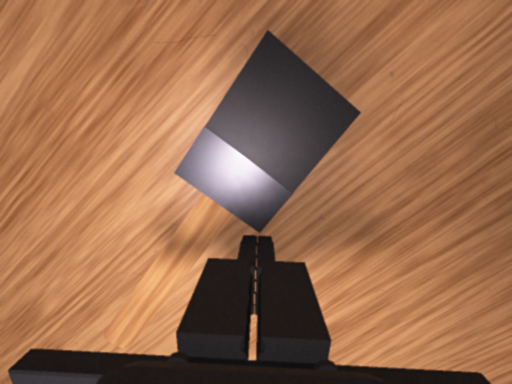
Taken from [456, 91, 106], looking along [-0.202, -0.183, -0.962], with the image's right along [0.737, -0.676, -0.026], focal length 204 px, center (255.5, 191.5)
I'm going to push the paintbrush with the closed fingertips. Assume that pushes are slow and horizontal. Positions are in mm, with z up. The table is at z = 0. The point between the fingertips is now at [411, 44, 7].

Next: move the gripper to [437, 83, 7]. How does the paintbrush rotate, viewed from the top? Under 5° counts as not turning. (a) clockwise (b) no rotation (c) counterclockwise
c

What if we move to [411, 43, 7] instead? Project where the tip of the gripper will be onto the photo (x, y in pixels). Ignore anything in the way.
[257, 256]

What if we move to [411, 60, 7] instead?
[236, 236]

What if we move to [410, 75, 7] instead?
[215, 217]

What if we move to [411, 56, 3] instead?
[243, 239]
